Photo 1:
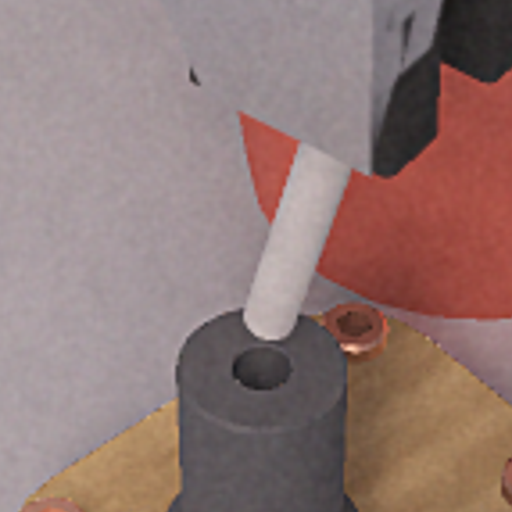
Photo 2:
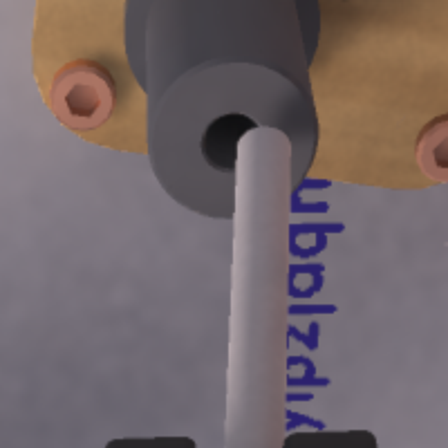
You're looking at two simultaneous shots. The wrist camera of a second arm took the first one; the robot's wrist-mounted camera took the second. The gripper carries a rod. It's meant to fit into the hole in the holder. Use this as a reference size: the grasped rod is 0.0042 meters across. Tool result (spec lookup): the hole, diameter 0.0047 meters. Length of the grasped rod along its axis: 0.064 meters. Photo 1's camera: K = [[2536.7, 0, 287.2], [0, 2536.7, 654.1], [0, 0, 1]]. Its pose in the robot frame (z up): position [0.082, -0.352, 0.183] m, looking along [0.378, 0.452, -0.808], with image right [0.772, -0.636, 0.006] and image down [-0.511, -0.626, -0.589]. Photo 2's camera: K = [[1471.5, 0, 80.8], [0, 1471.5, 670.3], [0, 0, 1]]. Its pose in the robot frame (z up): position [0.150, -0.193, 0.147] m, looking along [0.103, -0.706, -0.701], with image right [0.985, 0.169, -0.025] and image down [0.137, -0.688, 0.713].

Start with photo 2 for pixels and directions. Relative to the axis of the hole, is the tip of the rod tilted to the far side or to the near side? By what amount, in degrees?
15° to the near side
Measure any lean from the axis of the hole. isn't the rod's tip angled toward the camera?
yes
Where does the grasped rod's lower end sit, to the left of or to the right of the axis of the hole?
Right
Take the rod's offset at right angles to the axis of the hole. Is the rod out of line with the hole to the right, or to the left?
right
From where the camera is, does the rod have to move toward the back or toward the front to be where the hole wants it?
back
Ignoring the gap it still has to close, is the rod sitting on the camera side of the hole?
Yes
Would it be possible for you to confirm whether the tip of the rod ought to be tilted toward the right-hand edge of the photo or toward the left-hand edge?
It ought to be tilted toward the left-hand edge.
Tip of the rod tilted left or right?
Right
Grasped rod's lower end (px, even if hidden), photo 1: (268, 321)
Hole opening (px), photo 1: (261, 366)
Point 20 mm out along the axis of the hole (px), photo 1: (261, 180)
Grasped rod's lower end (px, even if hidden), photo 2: (264, 142)
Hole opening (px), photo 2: (233, 142)
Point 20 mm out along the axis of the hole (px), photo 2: (246, 273)
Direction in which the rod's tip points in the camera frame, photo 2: [0.08, -0.88, 0.47]
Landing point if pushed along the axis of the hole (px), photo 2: (262, 127)
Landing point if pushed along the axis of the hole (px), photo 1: (268, 343)
